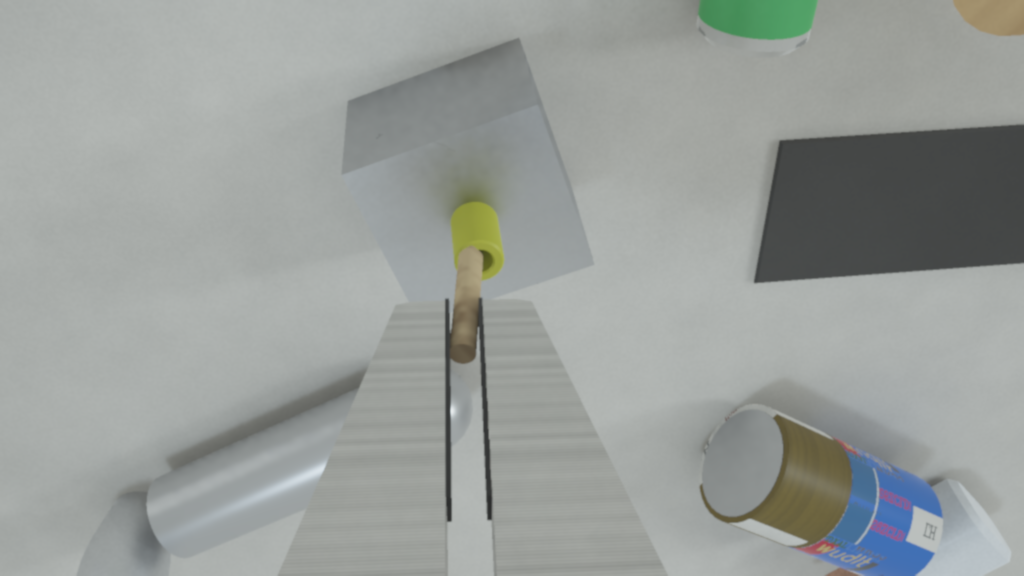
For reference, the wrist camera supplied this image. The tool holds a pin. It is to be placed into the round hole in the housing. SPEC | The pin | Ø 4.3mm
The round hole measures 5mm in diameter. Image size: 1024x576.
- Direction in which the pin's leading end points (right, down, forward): [0.03, -0.65, 0.76]
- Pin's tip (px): (471, 248)
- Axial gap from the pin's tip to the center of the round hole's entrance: 1.3 mm
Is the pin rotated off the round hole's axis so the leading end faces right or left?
Right
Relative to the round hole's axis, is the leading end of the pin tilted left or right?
Right
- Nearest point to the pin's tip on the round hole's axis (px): (479, 266)
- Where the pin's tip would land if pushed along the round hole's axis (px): (471, 244)
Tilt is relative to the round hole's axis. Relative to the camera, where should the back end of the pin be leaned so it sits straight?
Toward the camera
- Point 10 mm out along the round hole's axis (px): (483, 296)
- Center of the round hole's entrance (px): (479, 262)
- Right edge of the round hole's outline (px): (493, 260)
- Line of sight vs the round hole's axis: 36°
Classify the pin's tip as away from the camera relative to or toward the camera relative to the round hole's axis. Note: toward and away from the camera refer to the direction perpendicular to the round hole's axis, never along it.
Toward
